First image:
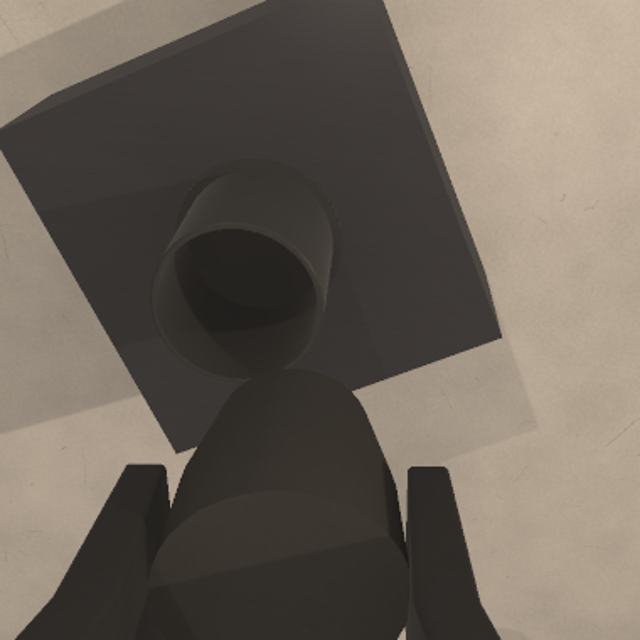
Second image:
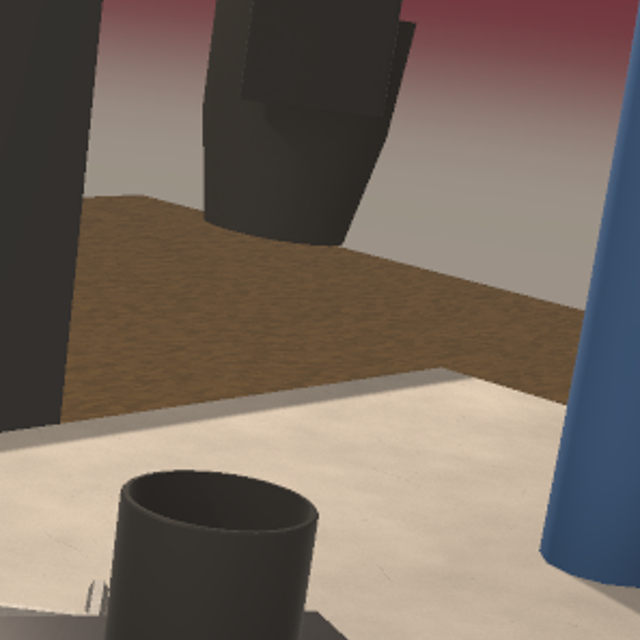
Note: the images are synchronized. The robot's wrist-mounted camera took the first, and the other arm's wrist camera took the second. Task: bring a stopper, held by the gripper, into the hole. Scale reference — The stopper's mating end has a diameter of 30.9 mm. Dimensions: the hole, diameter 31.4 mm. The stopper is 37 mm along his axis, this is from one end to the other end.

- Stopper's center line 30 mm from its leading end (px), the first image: (284, 561)
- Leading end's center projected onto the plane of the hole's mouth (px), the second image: (239, 477)
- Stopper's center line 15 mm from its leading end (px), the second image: (290, 141)
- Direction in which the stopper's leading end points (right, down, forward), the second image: [-0.16, 0.94, 0.32]
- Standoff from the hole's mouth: 44 mm
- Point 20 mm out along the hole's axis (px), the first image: (222, 350)
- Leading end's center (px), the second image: (273, 230)
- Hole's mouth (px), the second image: (219, 499)

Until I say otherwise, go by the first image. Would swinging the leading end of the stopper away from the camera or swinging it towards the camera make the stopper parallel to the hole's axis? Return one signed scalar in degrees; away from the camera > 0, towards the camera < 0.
+3

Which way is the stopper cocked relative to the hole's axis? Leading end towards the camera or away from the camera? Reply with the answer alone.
Towards

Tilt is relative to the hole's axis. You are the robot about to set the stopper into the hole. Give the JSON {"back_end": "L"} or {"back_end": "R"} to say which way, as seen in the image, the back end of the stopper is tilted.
{"back_end": "R"}
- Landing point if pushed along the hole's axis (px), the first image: (311, 322)
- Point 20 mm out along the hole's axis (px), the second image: (235, 385)

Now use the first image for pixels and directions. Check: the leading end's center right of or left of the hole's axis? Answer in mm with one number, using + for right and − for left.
+15

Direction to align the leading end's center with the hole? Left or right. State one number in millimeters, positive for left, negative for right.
+15
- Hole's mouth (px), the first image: (237, 306)
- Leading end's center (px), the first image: (294, 434)

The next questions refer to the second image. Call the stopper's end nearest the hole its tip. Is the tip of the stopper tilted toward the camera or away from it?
toward

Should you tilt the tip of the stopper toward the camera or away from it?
away
